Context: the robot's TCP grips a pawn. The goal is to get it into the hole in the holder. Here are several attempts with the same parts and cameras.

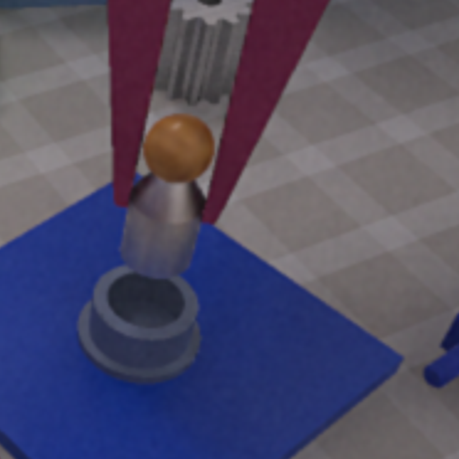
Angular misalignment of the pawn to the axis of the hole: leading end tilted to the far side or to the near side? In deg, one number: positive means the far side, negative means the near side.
0
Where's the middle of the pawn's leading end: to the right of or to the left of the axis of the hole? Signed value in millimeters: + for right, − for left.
0.0
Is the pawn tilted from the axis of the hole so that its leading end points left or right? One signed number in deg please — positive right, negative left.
0
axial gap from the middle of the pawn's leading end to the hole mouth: 11.8 mm

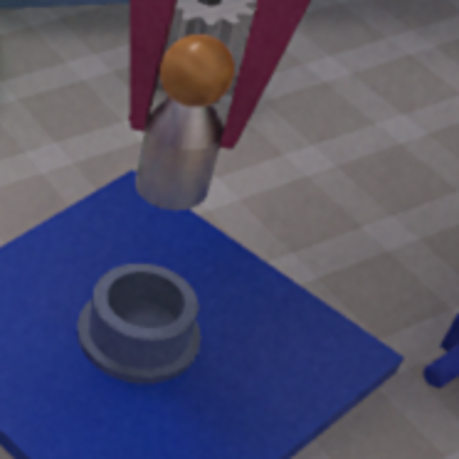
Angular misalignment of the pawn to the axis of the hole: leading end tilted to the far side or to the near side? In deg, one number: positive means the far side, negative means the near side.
0
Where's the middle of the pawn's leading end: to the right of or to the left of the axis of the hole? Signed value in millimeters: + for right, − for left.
0.2
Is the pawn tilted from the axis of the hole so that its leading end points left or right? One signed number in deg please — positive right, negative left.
0
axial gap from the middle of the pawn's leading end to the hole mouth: 23.2 mm

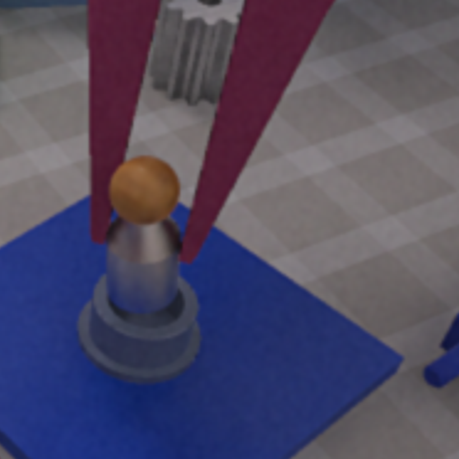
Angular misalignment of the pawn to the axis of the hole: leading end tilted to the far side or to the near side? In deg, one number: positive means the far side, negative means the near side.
4
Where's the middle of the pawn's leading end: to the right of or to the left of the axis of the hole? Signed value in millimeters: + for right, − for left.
-1.2
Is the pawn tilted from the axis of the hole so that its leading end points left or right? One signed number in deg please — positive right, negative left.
7
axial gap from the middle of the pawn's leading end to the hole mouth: 7.1 mm

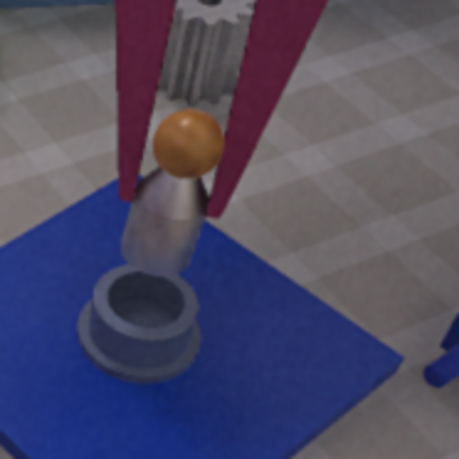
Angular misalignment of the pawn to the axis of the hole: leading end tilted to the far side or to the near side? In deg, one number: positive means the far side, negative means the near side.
-3
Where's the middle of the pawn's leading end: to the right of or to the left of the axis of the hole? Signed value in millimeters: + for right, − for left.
-0.1
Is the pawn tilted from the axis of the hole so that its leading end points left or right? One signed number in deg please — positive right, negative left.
-3
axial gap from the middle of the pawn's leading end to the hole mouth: 12.0 mm

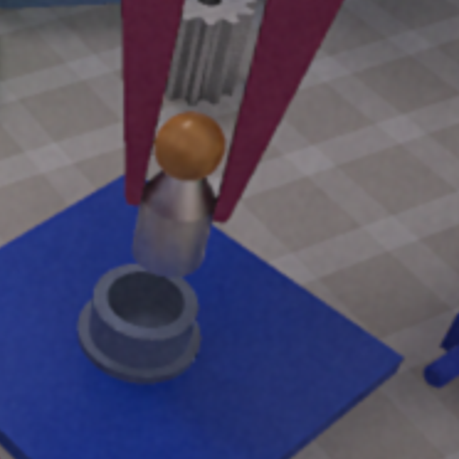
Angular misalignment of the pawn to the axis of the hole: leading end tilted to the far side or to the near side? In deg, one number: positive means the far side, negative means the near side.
-1
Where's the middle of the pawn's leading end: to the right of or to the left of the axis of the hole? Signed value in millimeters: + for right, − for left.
2.0
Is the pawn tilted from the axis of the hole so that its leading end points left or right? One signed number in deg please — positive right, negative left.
1
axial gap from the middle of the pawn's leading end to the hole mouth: 11.3 mm

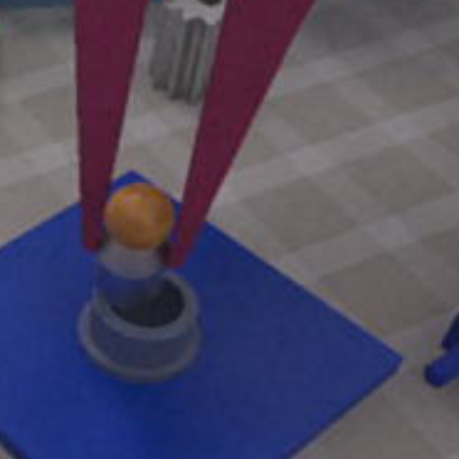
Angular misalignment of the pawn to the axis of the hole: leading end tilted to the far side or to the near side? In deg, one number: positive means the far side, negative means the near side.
19
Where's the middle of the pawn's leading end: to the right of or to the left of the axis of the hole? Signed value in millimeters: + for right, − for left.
-4.1
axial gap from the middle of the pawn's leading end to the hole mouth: 2.7 mm

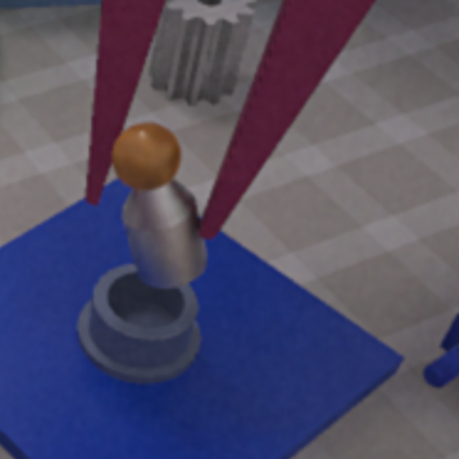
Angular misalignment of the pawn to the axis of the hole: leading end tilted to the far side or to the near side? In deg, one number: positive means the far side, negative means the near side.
-1
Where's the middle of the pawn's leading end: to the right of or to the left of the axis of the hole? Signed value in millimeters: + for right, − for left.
3.4
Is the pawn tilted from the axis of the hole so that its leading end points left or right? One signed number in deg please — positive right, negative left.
20
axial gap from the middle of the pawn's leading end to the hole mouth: 10.2 mm

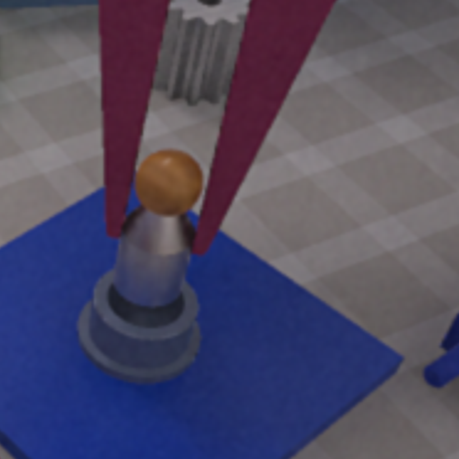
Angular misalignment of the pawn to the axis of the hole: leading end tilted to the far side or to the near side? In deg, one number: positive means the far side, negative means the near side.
0
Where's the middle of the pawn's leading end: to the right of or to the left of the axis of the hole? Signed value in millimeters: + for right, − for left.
-0.4
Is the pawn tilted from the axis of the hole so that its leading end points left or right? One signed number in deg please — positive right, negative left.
0
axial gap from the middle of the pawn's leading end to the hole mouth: 4.3 mm
